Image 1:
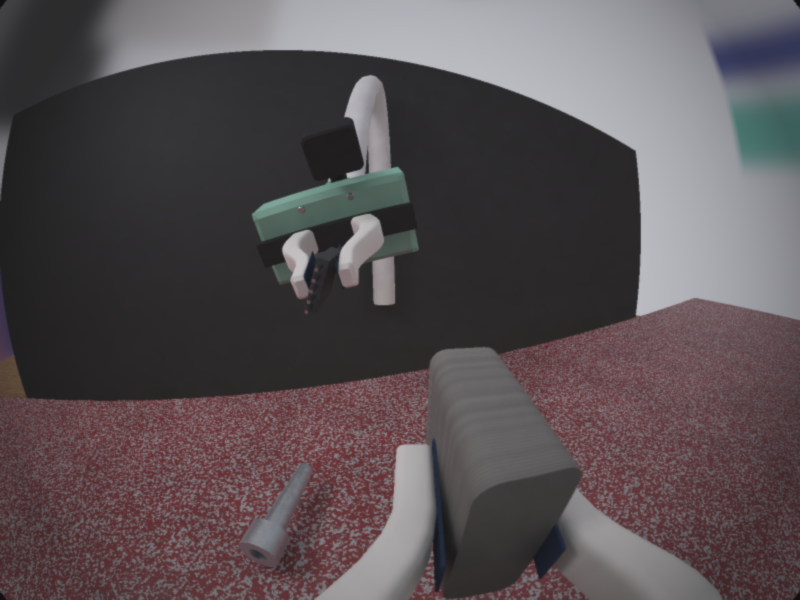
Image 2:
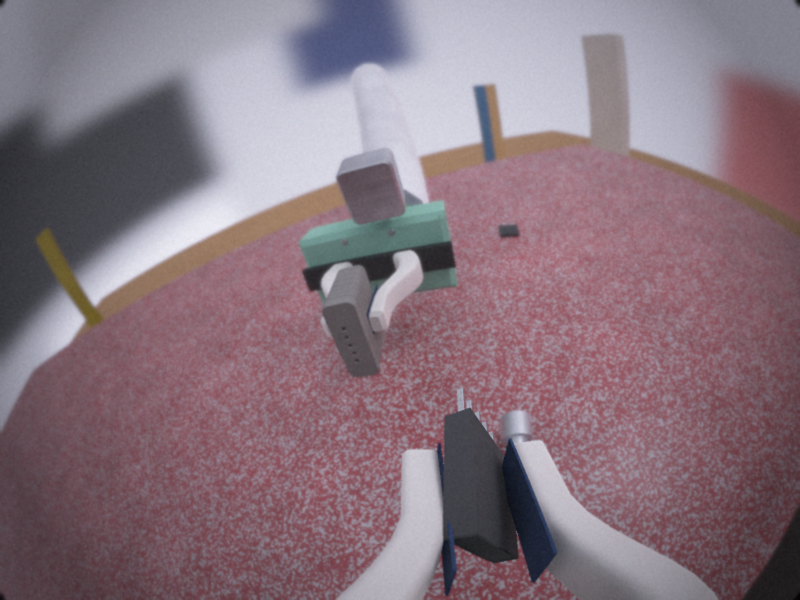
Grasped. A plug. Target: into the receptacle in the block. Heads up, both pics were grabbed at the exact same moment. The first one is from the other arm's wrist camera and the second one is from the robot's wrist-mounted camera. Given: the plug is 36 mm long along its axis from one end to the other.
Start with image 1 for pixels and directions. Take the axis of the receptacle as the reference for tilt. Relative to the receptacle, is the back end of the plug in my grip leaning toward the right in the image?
Yes

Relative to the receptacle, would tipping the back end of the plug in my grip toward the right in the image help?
No

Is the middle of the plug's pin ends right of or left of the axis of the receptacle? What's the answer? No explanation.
left

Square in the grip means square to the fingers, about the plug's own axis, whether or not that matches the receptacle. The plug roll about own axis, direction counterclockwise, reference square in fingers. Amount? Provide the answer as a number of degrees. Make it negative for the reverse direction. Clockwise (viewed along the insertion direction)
31

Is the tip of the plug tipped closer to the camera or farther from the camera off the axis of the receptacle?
farther

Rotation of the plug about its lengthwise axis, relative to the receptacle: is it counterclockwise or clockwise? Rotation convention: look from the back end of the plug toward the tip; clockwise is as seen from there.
counterclockwise

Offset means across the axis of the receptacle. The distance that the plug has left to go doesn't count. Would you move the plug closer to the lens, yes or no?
No
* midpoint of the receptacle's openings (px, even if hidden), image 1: (460, 428)
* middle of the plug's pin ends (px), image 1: (310, 291)
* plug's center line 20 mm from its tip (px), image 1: (322, 279)
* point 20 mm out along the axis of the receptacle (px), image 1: (446, 388)
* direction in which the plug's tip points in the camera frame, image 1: [-0.02, 0.33, -0.94]
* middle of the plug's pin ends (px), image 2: (477, 413)
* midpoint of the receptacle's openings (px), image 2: (350, 345)
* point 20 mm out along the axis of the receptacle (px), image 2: (344, 374)
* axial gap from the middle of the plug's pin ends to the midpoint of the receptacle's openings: 65.7 mm
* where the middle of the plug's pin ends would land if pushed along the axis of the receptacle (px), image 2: (448, 288)
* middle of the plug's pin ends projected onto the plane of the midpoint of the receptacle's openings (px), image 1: (254, 364)

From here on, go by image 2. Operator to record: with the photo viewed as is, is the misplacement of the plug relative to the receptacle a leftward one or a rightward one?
Rightward

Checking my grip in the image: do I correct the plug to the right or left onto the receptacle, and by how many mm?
Left, 43.3 mm

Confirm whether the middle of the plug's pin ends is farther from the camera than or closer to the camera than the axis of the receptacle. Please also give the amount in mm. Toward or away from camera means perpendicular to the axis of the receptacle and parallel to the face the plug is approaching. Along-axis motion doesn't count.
33.5 mm closer

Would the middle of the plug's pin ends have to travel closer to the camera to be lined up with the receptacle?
no
